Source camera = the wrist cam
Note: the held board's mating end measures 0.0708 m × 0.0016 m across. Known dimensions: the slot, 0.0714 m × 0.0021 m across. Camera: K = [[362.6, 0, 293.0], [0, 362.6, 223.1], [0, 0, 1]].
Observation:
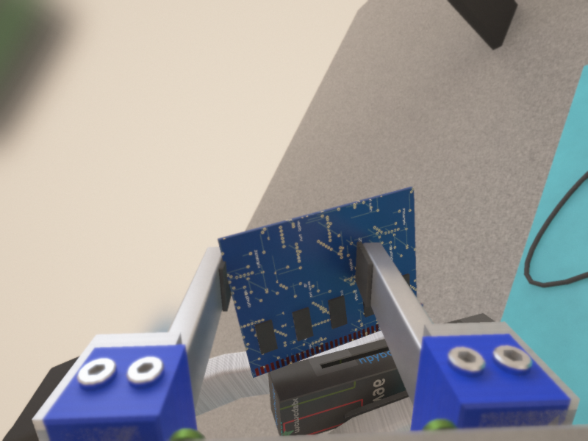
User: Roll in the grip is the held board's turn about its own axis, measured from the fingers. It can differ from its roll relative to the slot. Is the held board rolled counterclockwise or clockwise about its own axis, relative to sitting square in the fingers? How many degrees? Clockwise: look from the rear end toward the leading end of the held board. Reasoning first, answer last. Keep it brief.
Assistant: Across its leading end, its midline runs from (256, 375) to (413, 317)
Square in the fingers, that would run from (254, 357) to (425, 332)
So it's rolled about 17° counterclockwise
So: 17° counterclockwise
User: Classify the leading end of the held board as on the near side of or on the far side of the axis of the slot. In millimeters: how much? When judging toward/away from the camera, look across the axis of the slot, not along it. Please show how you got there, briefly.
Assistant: Leading end at (339, 344), slot at (401, 344)
Gap along the axis ≈ 6.6 mm
Pushed straight in, it lands at (339, 358)
Its miss has a component of 20.9 px to the near side
Scale that way ≈ 1.65 px/mm
Offset = 20.9 / 1.65 = 12.7 mm
So: 12.7 mm to the near side
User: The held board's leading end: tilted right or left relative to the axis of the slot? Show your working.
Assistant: Leading end at (339, 344)
50 mm back along its center line: (324, 229)
If it were straight, that would be at (339, 226)
The difference has a component of 14.1 px left
At about 2.91 px/mm, that's 14.1 / 2.91 = 4.8 mm
Its rear end leans asin(4.8 / 50) = 6° that way, so its leading end points right
So: right
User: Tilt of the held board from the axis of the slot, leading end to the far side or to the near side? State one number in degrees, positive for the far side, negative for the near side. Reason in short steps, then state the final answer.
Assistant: Leading end at (339, 344)
50 mm back along its center line: (324, 229)
If it were straight, that would be at (339, 226)
The difference has a component of 3.2 px to the near side
At about 1.12 px/mm, that's 3.2 / 1.12 = 2.9 mm
Its rear end leans asin(2.9 / 50) = 3° that way, so its leading end points to the far side
So: 3
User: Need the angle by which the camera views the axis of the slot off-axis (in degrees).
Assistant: 52
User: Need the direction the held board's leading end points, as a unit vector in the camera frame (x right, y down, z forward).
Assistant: [0.15, 0.91, 0.38]
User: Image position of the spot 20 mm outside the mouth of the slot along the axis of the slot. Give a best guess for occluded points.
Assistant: (404, 303)
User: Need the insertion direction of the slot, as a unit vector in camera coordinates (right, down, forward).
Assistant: [0.04, 0.94, 0.35]
